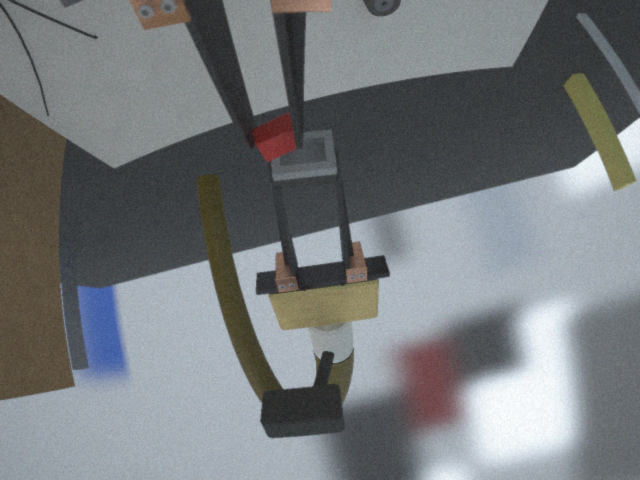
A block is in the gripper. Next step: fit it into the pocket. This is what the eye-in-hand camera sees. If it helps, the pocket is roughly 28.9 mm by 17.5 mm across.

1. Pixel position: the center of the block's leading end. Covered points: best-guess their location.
(281, 146)

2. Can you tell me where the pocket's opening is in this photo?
(302, 151)

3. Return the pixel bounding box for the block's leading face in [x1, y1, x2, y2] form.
[262, 132, 301, 160]

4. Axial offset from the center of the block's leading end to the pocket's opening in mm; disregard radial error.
9 mm

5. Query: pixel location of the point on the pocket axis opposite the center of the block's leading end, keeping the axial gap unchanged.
(301, 144)

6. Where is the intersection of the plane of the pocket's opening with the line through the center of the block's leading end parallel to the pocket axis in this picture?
(283, 153)

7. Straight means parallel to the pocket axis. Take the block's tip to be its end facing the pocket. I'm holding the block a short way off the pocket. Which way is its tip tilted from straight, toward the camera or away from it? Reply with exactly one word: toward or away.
away

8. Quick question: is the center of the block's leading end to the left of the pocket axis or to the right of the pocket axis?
Left

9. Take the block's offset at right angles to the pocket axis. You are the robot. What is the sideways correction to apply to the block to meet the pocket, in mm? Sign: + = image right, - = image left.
+12 mm

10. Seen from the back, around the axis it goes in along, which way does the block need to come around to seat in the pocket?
Clockwise

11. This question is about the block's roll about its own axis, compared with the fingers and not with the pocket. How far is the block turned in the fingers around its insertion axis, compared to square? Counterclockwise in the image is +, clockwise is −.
26.2°

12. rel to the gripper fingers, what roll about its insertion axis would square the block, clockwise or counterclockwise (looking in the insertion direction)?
clockwise
